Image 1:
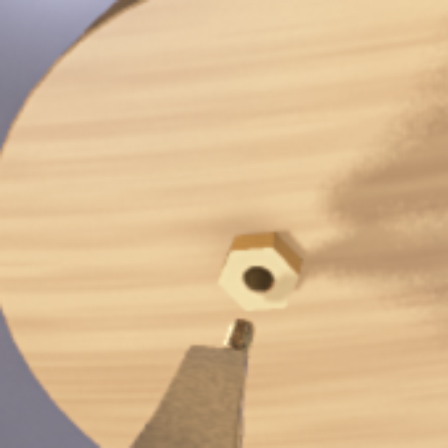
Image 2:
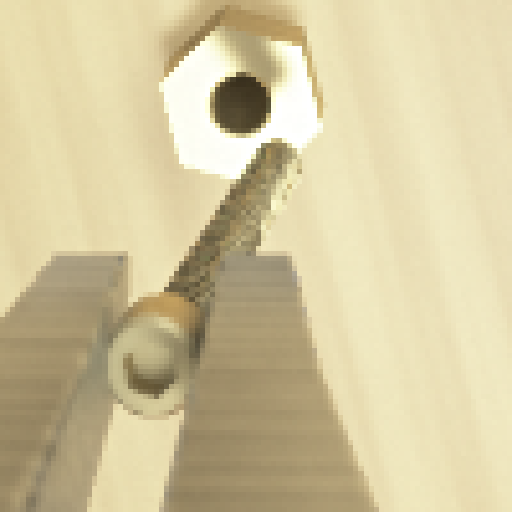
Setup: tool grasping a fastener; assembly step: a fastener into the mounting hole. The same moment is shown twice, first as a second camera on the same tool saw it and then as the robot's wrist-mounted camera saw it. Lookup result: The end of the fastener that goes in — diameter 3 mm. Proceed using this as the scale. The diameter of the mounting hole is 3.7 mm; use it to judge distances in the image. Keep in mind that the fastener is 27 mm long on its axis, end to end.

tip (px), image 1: (242, 328)
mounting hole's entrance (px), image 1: (258, 279)
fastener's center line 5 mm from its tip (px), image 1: (237, 345)
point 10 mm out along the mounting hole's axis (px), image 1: (247, 322)
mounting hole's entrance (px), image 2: (240, 105)
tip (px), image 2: (278, 162)
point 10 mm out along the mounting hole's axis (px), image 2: (227, 165)
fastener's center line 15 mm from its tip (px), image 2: (213, 266)
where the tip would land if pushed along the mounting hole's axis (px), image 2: (285, 118)
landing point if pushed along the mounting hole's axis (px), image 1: (250, 297)
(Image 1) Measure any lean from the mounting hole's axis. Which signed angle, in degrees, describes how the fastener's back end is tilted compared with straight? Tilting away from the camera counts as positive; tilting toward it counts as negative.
-9.3°
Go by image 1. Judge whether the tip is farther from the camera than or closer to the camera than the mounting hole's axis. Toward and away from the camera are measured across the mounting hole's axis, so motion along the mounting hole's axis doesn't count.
farther
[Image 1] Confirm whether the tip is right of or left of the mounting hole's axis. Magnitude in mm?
0.4 mm left
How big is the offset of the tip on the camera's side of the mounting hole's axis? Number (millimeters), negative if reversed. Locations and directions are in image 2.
-0.3
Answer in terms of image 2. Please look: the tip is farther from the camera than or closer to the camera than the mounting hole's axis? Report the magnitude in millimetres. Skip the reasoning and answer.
0.3 mm farther
